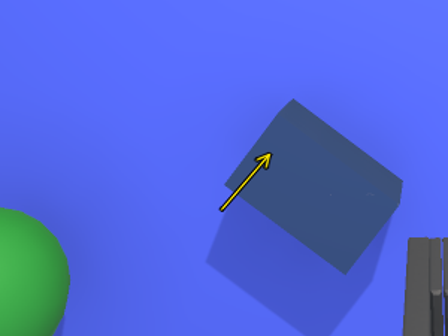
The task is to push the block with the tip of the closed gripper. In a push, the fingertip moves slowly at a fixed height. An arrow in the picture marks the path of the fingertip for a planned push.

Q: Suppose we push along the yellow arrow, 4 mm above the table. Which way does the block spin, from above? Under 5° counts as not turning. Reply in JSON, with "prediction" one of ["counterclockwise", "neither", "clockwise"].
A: {"prediction": "clockwise"}
